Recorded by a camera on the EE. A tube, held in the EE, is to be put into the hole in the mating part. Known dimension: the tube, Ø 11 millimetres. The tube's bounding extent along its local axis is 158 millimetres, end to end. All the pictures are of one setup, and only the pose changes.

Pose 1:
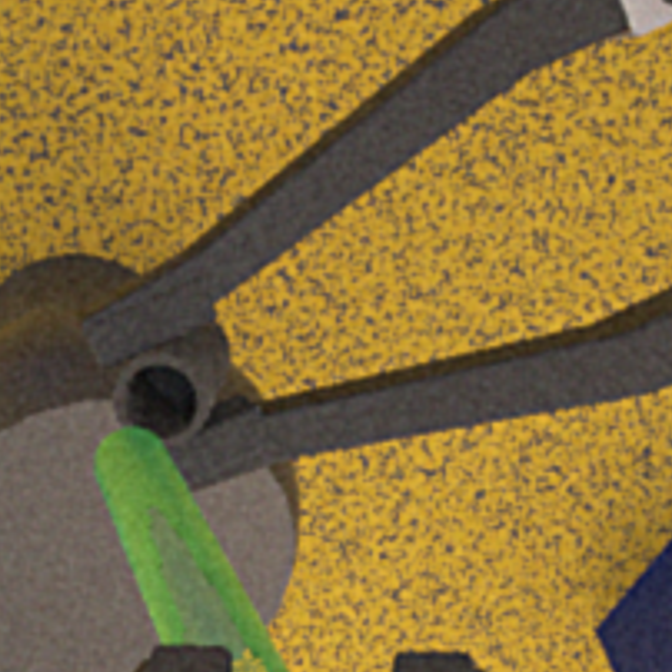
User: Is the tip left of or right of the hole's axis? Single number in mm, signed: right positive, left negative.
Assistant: -1.1
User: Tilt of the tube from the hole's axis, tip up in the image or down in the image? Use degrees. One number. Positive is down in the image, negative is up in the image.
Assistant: 1
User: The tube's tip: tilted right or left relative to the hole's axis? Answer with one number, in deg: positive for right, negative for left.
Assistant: -13
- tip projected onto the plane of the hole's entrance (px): [154, 425]
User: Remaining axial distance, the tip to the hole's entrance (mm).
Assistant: Can't tell exactly from nearly end-on: roughly 0 to 32 mm. A side view would help.

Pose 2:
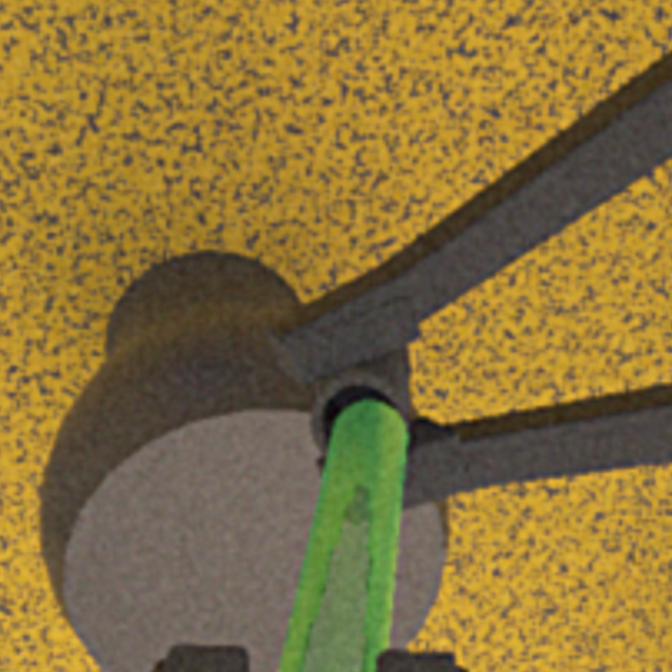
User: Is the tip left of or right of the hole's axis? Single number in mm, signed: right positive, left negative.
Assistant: 1.9
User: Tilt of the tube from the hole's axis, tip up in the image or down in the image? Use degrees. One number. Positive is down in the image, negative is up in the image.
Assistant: 0
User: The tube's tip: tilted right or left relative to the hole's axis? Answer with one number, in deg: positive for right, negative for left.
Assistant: 0
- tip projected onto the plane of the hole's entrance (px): [371, 423]
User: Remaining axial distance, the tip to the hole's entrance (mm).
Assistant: Can't tell exactly from nearly end-on: roughly 0 to 14 mm. A side view would help.

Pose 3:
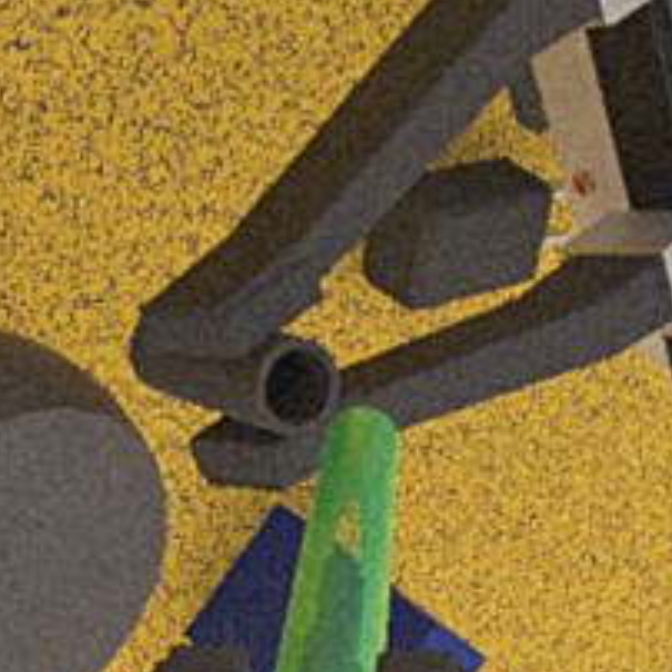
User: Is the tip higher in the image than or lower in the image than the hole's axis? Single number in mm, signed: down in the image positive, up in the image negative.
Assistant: 5.3
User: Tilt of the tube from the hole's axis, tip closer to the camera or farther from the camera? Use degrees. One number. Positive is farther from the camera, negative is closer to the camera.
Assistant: 32
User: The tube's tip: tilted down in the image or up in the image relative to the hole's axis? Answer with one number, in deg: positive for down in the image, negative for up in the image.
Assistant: -12
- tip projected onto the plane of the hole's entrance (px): [298, 423]
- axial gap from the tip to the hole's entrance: 18.6 mm

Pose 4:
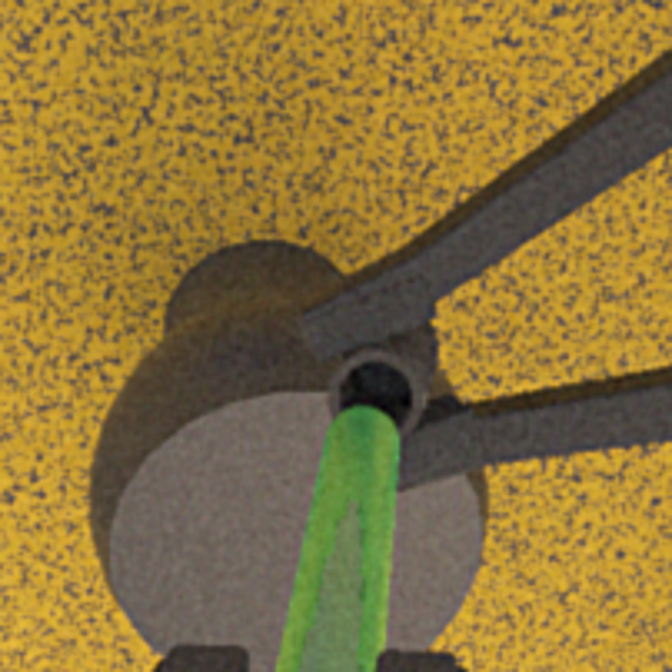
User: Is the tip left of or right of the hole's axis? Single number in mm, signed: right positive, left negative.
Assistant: -0.2
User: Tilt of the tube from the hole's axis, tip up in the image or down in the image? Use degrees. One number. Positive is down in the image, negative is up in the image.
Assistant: 0
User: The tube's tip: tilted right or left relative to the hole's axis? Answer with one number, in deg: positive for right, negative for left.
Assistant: -3
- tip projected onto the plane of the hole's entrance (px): [374, 415]
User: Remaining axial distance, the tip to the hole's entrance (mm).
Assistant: Can't tell exactly from nearly end-on: roughly 0 to 24 mm. A side view would help.

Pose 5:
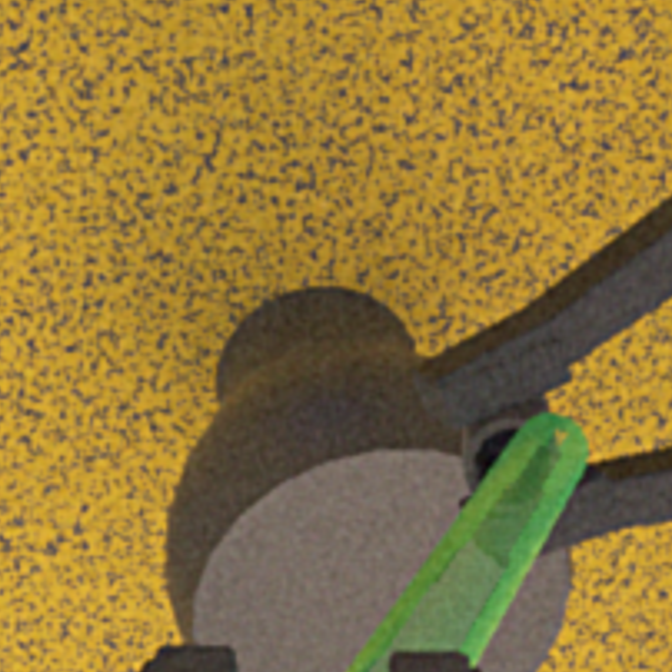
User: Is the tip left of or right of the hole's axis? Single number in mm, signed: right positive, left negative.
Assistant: 5.3
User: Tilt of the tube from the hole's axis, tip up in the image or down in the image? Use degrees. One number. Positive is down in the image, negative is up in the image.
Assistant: 0
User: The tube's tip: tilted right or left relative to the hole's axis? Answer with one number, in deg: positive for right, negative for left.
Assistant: 11
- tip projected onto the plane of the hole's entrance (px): [547, 433]
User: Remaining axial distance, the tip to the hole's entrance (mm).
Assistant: Can't tell exactly from nearly end-on: roughly 0 to 16 mm. A side view would help.

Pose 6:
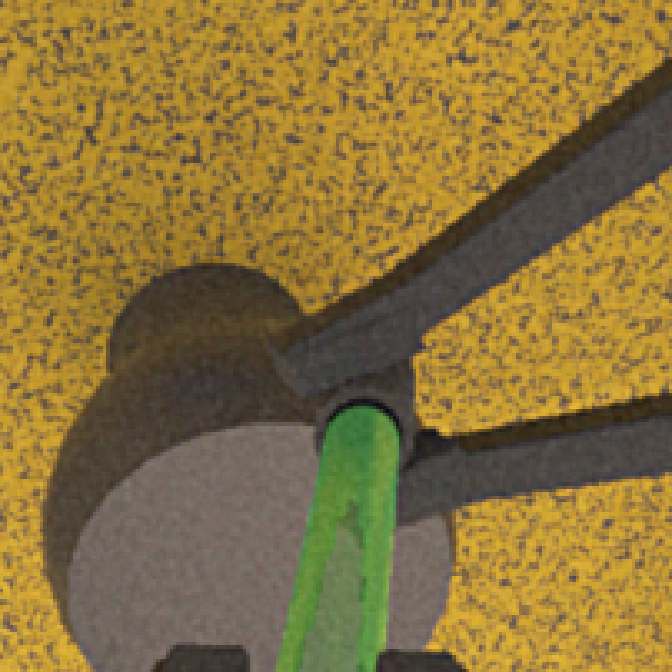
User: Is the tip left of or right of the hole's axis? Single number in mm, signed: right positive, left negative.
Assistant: 0.0
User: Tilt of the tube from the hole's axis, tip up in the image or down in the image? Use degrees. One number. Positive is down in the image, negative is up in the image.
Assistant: 0
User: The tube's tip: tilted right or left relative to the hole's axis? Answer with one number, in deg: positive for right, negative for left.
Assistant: 0
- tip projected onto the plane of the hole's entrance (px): [363, 436]
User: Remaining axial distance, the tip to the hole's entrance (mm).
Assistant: Can't tell exactly from nearly end-on: roughly 0 to 9 mm. A side view would help.

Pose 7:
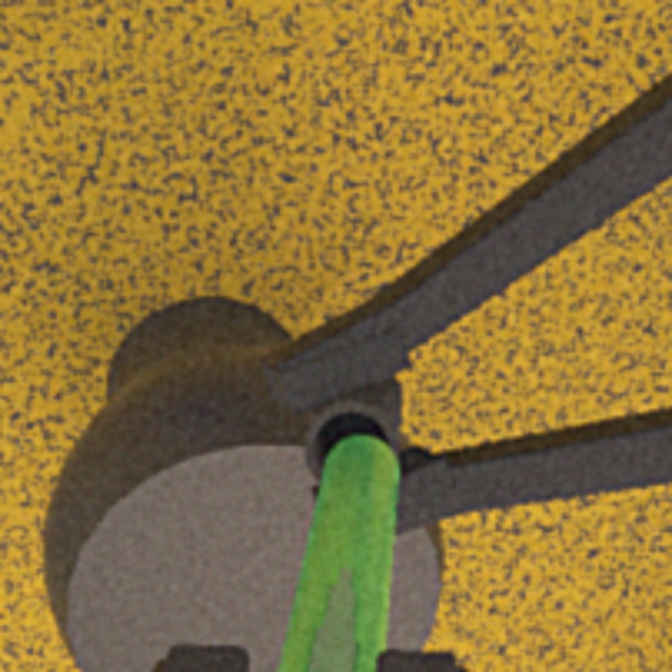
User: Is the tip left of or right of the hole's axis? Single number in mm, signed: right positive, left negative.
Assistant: 2.1
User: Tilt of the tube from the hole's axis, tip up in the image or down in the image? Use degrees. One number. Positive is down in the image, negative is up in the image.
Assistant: 0
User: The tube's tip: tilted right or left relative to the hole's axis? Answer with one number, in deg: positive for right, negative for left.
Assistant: 0
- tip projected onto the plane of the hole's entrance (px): [365, 448]
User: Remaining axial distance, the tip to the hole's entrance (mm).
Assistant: Can't tell exactly from nearly end-on: roughly 0 to 23 mm. A side view would help.

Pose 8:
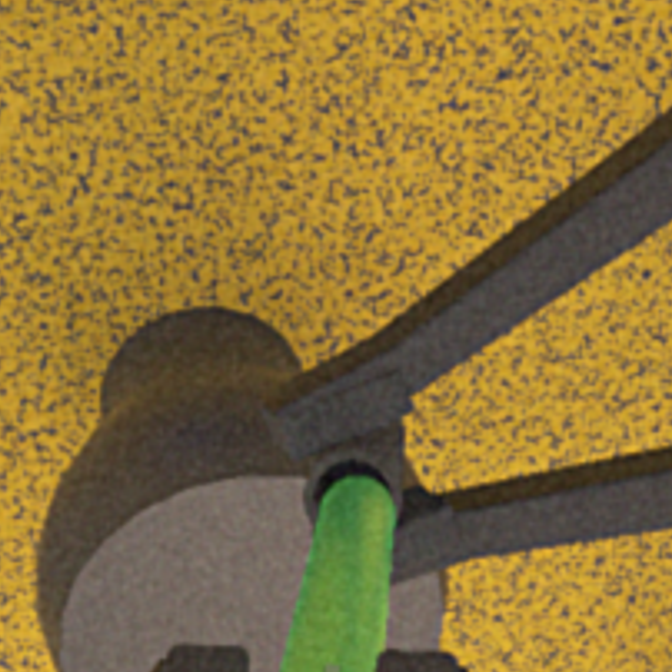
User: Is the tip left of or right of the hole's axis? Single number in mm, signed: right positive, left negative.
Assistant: 0.9
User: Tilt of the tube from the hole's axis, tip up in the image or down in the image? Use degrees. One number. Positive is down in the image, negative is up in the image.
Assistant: 4
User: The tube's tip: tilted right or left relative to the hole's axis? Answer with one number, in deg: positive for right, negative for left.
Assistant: 0
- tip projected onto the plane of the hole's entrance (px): [358, 506]
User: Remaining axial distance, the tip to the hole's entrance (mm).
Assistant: Can't tell exactly from nearly end-on: roughly 0 to 8 mm. A side view would help.
